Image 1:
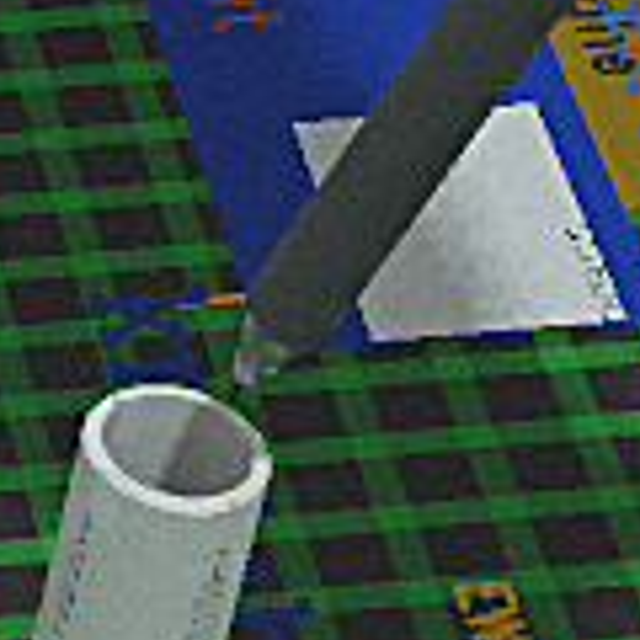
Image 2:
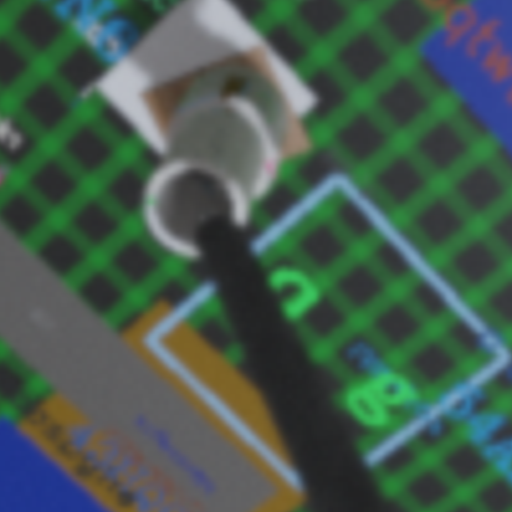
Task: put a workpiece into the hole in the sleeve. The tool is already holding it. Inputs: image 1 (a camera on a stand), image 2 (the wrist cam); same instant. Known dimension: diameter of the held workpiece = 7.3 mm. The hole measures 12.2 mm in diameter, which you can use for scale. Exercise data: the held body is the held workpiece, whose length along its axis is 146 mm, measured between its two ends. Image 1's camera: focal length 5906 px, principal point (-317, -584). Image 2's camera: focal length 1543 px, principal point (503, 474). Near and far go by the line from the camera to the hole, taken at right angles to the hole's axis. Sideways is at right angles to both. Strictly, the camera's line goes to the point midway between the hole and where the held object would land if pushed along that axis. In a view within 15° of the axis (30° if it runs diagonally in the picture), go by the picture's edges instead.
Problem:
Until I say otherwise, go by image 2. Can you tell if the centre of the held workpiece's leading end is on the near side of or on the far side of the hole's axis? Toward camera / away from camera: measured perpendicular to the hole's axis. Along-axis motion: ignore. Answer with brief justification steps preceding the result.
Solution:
Image 2: leading end at (207, 212), hole at (195, 209)
Image 1: leading end at (229, 396), hole at (177, 445)
Let g be the gap along the axis, d the offset away from image 2's camera, and s the offset to the right in image 2
s ≈ 1.7 mm
In image 2 it looks -0.3 mm out along the axis: 0.34 g + 0.94 d - 0.01 s = -0.3
In image 1 it looks 4.7 mm out along the axis: 0.78 g - 0.42 d - 0.47 s = 4.7
Solving: g = 5.8 mm, d = -2.4 mm
Answer: Near side
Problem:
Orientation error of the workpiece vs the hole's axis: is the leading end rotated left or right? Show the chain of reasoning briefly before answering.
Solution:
Leading end at (207, 212)
50 mm back along its center line: (275, 353)
If it were straight, that would be at (149, 347)
The difference has a component of 118.1 px right
At about 8.71 px/mm, that's 118.1 / 8.71 = 13.6 mm
Its back end leans asin(13.6 / 50) = 16° that way, so its leading end points left
Answer: Left
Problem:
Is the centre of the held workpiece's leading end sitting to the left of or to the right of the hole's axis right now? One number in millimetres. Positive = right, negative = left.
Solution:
1.7
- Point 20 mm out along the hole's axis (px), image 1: (227, 245)
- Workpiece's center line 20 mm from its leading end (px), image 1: (339, 241)
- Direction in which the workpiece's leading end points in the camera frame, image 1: [-0.35, 0.69, 0.63]
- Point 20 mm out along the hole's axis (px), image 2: (174, 254)
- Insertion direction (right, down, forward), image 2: [-0.04, -0.46, 0.89]
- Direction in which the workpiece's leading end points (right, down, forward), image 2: [-0.32, -0.47, 0.82]
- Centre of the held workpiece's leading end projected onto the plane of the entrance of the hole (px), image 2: (212, 200)
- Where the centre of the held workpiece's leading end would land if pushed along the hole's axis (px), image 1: (215, 453)
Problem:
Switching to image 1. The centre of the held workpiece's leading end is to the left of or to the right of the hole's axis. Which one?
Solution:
Right
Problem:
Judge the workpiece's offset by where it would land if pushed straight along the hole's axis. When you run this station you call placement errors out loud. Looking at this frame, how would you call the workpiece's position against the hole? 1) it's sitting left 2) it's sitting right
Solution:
2
